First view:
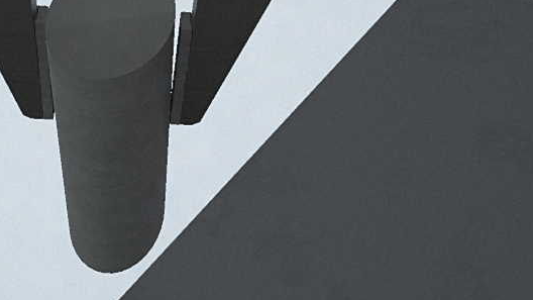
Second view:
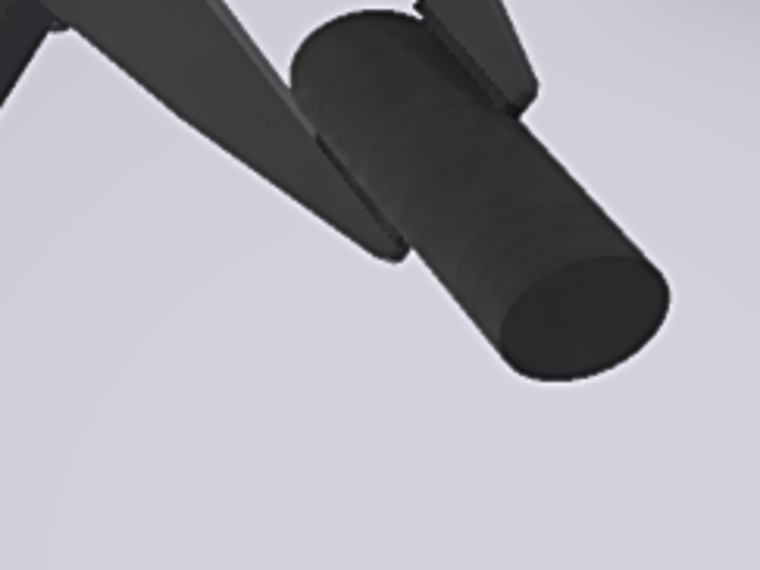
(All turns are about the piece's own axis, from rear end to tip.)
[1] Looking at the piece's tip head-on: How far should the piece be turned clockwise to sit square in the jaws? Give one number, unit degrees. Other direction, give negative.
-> 8.5

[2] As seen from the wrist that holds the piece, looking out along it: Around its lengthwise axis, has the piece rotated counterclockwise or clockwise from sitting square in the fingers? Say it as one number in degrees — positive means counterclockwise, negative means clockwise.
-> -8.5
